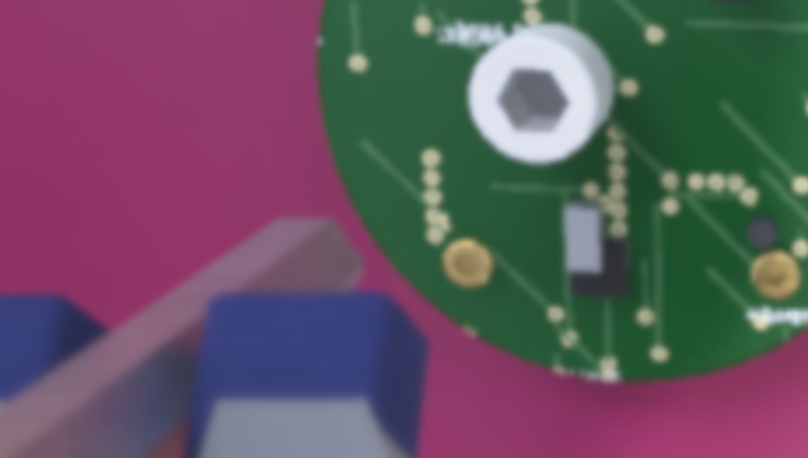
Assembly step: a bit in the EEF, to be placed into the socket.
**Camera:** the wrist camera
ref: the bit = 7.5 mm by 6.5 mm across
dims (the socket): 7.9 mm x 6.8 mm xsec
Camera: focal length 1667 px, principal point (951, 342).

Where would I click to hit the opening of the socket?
(533, 101)

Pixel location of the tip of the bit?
(314, 262)

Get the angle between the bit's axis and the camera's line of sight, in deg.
25°

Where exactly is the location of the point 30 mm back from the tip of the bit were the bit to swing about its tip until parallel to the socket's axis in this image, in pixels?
(116, 418)

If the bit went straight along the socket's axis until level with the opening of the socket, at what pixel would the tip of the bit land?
(522, 97)

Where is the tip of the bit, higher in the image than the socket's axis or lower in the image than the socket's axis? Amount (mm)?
0 mm

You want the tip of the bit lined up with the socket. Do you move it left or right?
Right

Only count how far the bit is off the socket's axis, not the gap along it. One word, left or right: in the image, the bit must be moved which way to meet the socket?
right
